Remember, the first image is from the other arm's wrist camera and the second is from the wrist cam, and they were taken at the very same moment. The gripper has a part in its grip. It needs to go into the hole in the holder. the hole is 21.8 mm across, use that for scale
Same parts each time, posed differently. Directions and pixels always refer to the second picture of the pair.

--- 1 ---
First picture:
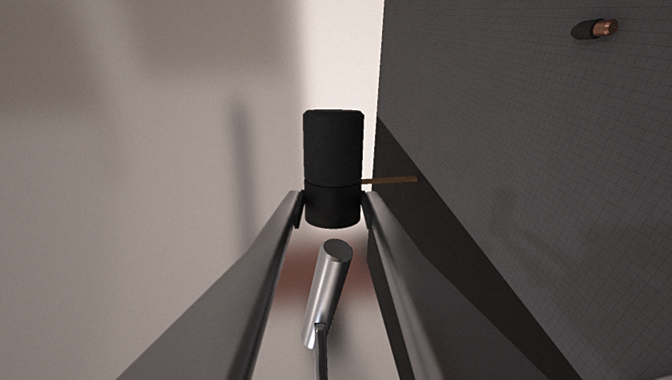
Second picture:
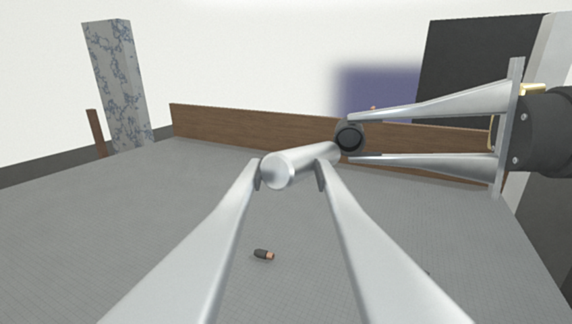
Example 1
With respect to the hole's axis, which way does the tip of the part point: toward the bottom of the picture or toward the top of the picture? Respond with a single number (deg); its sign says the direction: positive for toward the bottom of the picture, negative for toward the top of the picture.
9
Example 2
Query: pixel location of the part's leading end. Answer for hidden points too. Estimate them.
[328, 153]
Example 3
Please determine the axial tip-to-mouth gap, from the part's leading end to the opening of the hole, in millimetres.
27.2 mm

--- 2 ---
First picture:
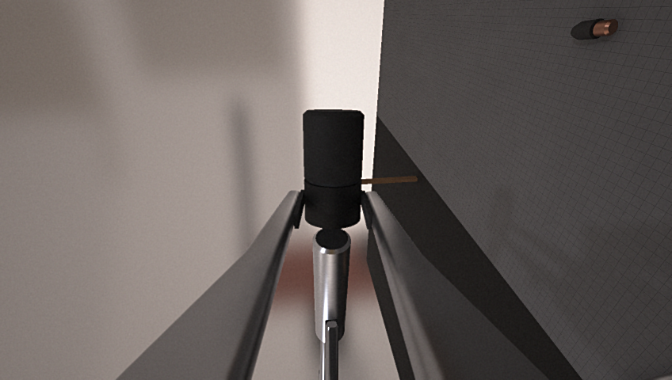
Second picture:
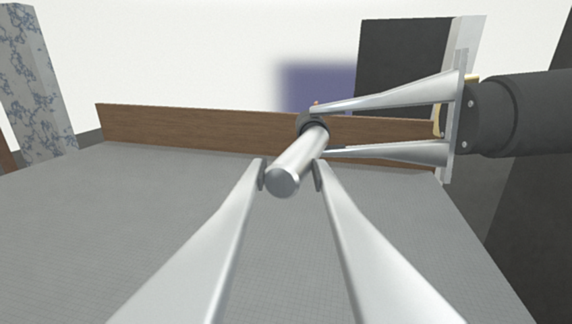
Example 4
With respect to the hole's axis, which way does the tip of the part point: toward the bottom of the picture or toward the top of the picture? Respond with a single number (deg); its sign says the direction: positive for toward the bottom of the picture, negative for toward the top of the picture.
-1
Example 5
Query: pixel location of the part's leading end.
[317, 137]
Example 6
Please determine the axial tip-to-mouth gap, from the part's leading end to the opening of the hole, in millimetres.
11.0 mm

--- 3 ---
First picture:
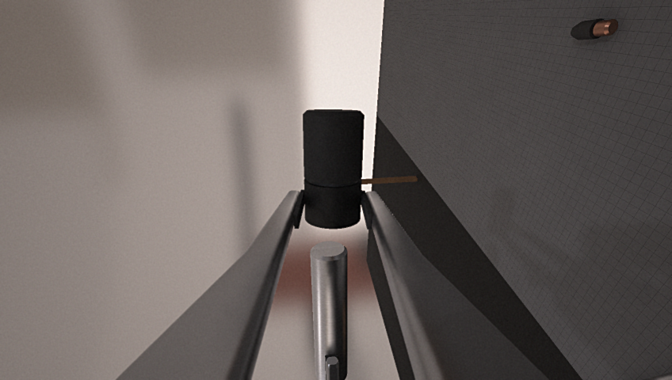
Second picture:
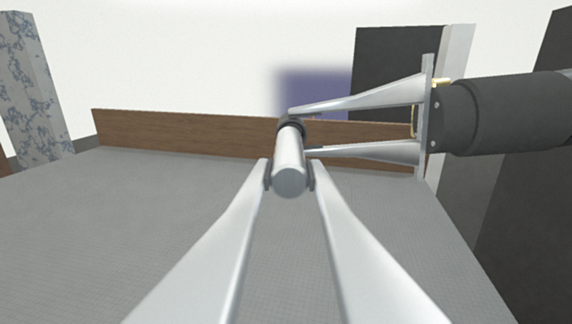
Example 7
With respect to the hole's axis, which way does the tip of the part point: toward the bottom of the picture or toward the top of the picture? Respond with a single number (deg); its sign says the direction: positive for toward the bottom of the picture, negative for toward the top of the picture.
-1
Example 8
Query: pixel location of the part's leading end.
[289, 138]
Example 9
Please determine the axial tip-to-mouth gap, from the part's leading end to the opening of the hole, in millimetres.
19.7 mm
